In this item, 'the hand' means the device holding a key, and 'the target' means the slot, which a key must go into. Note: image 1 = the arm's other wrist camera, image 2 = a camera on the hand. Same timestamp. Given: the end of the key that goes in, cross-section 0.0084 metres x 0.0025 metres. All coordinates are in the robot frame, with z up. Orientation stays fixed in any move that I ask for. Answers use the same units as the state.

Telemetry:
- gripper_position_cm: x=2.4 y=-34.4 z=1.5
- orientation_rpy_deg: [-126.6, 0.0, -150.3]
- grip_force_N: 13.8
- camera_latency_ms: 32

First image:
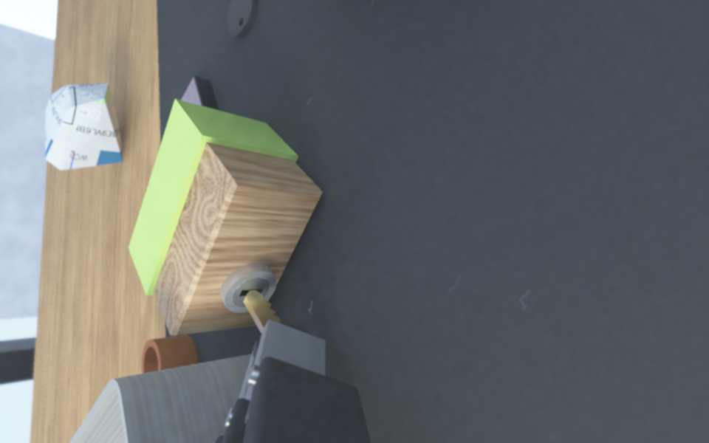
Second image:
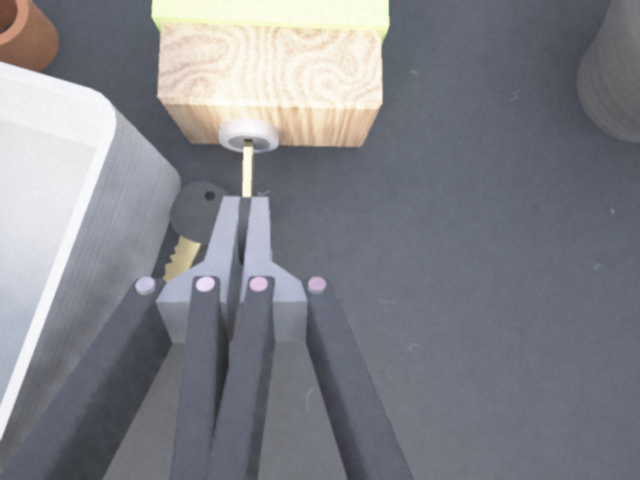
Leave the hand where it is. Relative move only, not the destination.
x=0.0 y=0.0 z=0.0
